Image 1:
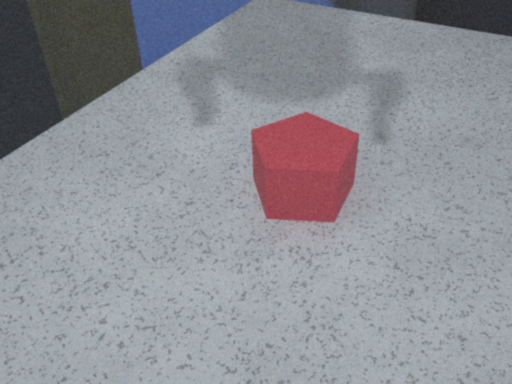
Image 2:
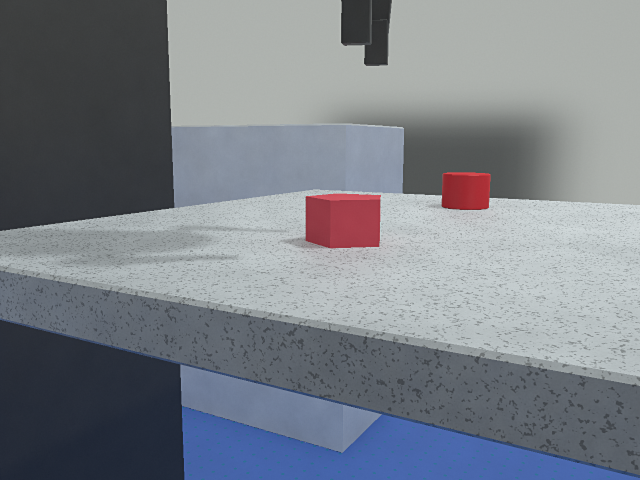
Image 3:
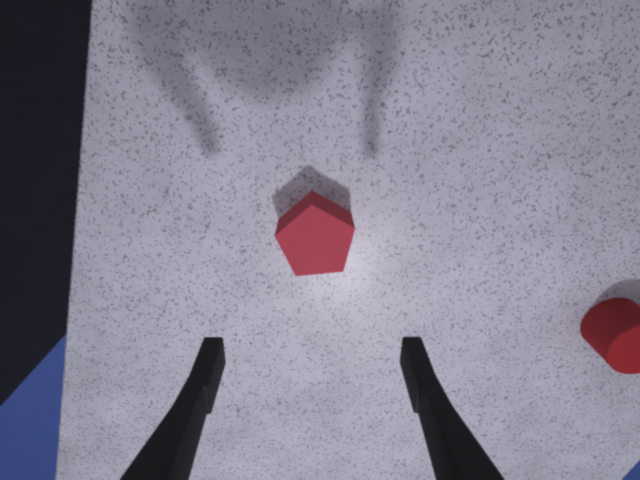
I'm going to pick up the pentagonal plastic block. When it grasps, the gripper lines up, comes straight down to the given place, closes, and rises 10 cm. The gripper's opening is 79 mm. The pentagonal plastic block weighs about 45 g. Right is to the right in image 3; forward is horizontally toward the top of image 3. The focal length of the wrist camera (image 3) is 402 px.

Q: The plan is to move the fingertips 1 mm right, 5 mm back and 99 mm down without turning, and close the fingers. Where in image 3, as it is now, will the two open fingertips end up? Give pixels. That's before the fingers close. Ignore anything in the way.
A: (256, 260) and (373, 260)

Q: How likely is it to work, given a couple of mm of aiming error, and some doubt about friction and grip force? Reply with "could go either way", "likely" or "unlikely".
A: likely
